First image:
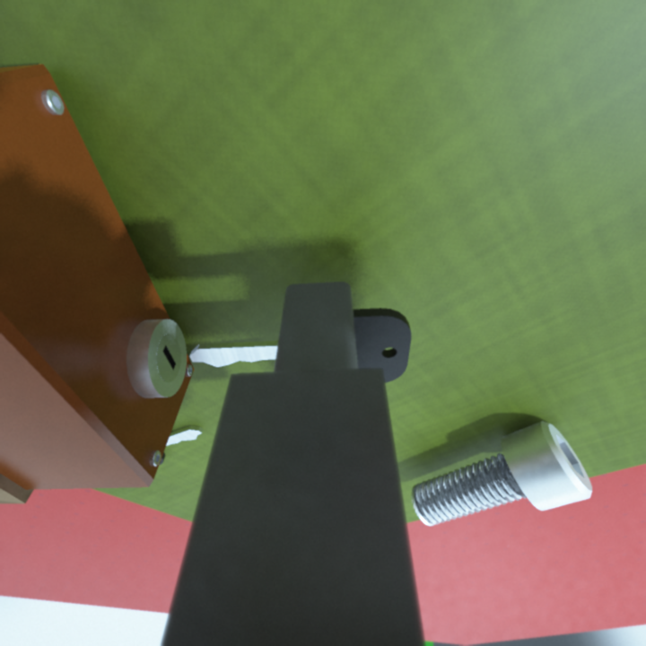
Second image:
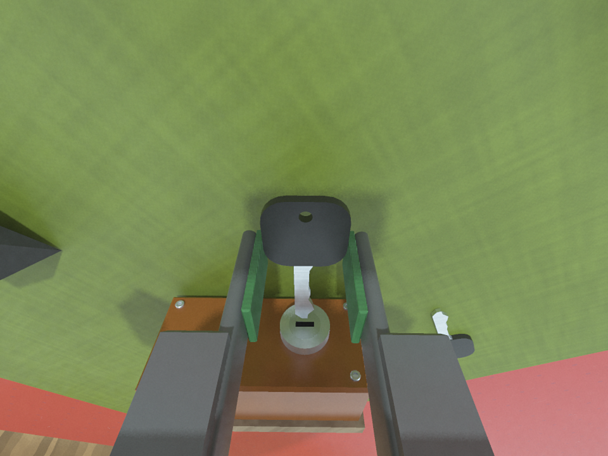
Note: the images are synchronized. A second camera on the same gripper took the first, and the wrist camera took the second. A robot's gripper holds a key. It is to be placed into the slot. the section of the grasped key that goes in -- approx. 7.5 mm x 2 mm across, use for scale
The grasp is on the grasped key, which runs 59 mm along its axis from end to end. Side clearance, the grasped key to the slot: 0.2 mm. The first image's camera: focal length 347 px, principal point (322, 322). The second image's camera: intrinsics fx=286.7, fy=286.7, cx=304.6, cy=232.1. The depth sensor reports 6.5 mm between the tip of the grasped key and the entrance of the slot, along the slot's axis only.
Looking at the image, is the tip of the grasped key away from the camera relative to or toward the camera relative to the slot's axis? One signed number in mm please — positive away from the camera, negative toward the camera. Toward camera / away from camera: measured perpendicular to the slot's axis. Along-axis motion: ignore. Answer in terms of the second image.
0.0
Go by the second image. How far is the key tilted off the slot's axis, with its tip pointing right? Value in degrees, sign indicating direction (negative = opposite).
0.0
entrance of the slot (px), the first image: (169, 357)
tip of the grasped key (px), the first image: (192, 356)
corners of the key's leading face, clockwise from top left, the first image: (191, 351), (194, 356), (192, 361), (189, 356)
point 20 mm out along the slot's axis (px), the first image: (240, 354)
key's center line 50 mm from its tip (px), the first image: (374, 349)
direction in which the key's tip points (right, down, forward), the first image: [-1.00, 0.04, 0.05]
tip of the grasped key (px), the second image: (304, 316)
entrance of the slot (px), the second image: (304, 324)
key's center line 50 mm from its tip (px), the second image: (305, 223)
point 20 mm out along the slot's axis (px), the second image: (305, 296)
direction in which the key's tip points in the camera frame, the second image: [-0.01, 0.74, 0.67]
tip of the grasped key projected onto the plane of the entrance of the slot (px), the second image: (304, 324)
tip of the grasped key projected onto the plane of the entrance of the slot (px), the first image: (169, 357)
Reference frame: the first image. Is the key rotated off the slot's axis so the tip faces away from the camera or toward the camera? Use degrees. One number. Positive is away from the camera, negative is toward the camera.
0.0
